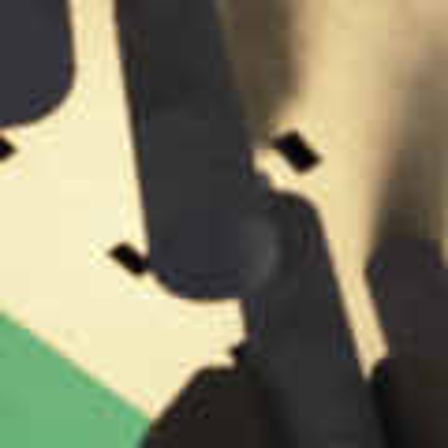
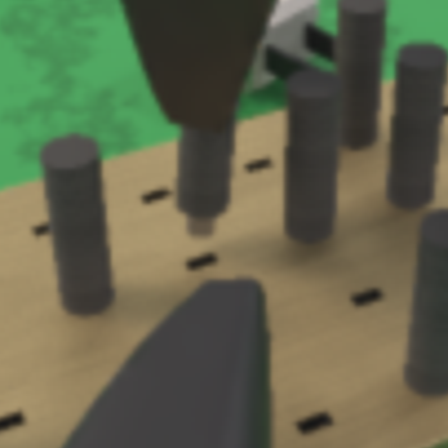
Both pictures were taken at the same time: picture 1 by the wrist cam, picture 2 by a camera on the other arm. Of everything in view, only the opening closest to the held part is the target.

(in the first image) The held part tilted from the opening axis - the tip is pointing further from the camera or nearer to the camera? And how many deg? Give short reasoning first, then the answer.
If it were straight, the held part would be seen about 42° from end-on
It's seen about 37° from end-on
Its tail end leans 42 - 37 = 5° nearer to the camera, so its tip points further from the camera
So: Further, 5°

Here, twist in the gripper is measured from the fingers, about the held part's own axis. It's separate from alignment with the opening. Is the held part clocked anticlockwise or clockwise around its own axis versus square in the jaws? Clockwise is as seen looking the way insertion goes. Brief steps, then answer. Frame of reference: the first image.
Across its tip, its midline runs from (256, 188) to (271, 181)
Square in the fingers, that would run from (255, 185) to (272, 184)
So it's rolled about 25° anticlockwise
So: Anticlockwise

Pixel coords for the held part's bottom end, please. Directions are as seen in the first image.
(264, 184)

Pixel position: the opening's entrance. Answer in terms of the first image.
(297, 152)

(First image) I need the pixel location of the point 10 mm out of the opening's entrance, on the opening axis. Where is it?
(317, 223)

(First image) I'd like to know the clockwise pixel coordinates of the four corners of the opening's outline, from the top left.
(268, 144), (294, 127), (325, 161), (300, 177)

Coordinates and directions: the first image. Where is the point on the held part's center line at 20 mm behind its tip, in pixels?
(296, 327)

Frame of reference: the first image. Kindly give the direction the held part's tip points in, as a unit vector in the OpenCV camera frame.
[-0.04, -0.68, 0.73]

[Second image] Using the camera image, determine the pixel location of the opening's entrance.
(201, 261)

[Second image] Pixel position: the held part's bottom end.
(199, 234)

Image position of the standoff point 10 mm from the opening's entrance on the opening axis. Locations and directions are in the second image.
(199, 216)

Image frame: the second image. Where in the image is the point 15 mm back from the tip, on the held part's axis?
(205, 163)

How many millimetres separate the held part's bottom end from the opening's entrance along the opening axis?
3.0 mm

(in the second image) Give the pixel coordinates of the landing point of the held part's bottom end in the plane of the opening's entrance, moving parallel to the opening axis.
(200, 247)

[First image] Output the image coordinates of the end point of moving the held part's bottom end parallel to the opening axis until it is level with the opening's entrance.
(258, 164)
